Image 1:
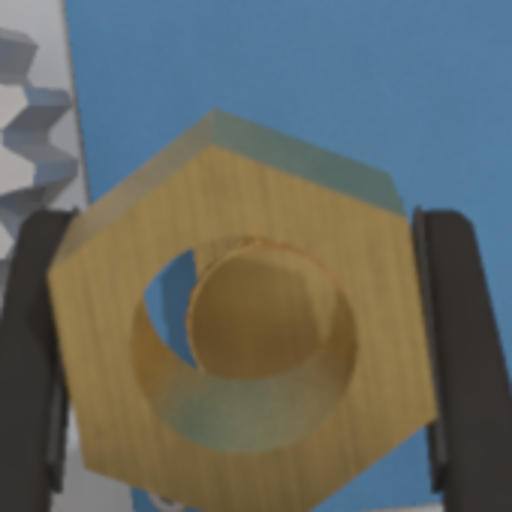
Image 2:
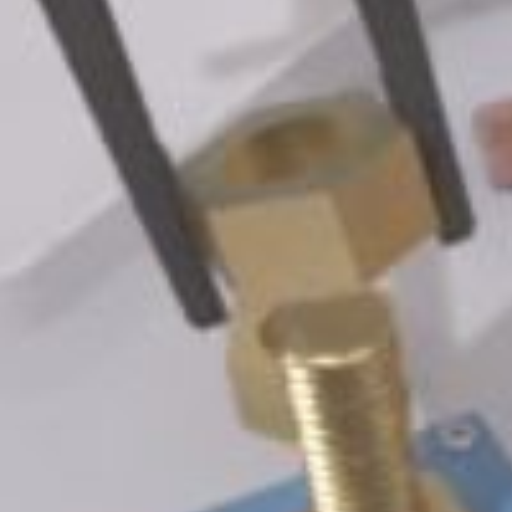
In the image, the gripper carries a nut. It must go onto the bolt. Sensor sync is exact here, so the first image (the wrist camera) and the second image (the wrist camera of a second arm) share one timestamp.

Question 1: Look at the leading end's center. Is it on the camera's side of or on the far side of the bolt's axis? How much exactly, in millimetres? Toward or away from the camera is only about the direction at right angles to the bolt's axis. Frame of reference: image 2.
camera's side, 5.7 mm

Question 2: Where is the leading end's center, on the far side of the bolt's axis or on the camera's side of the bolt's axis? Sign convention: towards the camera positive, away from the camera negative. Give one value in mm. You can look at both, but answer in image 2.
+5.7

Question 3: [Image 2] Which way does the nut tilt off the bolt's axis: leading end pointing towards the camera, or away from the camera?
towards

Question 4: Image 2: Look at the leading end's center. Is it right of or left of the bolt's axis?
right

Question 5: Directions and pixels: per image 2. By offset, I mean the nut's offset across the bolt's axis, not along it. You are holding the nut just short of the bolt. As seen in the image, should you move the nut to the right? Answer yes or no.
No

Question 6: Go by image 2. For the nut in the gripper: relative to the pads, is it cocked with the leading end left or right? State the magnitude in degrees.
0°

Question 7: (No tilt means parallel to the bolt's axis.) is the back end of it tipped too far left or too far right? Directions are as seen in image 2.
left

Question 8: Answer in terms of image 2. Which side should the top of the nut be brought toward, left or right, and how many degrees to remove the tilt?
Right, 8°
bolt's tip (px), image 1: (268, 326)
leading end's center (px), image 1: (244, 284)
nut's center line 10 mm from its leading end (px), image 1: (243, 328)
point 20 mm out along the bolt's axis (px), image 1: (242, 363)
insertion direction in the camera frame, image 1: [0.12, 0.05, 0.99]
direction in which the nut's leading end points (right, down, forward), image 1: [0.00, -0.16, 0.99]
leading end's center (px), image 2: (325, 246)
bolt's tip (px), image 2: (333, 322)
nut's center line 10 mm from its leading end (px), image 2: (299, 174)
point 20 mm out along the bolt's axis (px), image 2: (308, 198)
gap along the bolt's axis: 16.7 mm
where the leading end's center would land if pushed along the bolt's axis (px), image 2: (345, 349)
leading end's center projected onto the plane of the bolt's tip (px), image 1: (266, 264)

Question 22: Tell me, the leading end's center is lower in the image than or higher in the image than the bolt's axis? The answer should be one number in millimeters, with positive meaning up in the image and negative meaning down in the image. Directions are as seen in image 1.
+5.7

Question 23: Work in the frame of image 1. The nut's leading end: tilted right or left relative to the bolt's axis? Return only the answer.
left

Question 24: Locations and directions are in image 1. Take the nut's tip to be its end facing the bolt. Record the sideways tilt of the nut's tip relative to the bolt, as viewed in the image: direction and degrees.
Left, 7°
